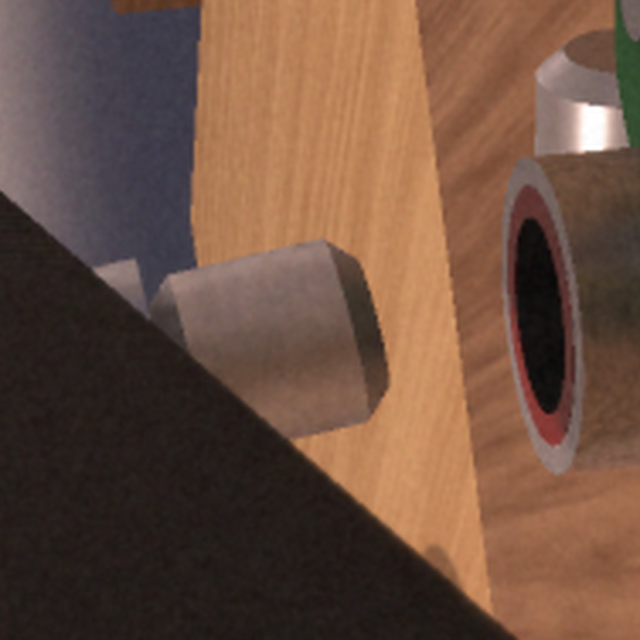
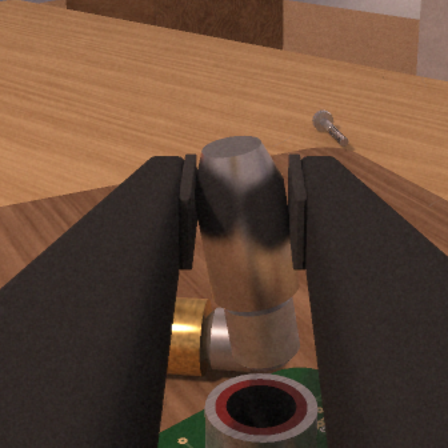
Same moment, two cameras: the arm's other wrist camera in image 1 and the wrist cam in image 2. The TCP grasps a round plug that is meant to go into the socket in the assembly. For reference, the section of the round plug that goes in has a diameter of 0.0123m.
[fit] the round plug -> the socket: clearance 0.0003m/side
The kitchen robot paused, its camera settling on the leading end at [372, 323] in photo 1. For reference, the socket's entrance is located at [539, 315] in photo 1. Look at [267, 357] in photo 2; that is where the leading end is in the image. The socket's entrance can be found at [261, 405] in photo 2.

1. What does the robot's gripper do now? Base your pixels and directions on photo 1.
Swing the round plug's rear end 8° up in the image and 3° towards the camera, pivoting on its leading end. Move the round plug 0.0015 m away from the camera. Then push it straight in.
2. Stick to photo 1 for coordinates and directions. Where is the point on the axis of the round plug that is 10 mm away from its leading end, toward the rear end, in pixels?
[222, 359]
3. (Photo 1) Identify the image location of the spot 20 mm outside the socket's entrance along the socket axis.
[235, 343]
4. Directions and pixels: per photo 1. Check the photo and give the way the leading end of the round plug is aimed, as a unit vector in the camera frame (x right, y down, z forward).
[0.97, -0.24, -0.08]
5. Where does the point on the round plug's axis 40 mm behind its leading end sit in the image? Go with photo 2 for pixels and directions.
[232, 150]
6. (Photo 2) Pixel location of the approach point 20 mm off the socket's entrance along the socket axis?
[262, 310]
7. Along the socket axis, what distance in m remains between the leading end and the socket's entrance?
0.0112 m
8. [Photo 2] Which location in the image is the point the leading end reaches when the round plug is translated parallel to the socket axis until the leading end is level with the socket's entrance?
[266, 410]
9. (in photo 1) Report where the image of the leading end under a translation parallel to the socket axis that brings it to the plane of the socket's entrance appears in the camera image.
[544, 307]
